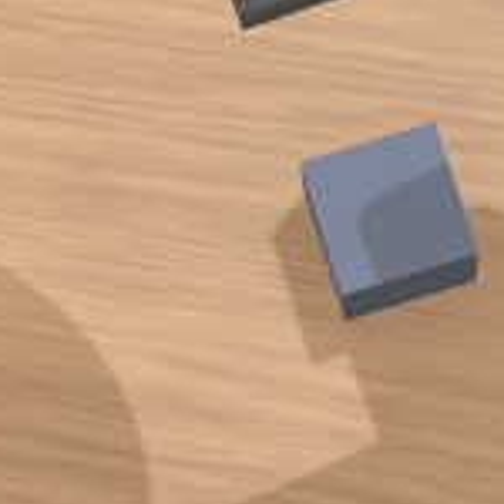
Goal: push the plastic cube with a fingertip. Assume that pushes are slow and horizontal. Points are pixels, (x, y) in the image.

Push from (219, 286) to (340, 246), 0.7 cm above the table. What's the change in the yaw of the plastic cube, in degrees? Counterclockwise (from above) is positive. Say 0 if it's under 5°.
0
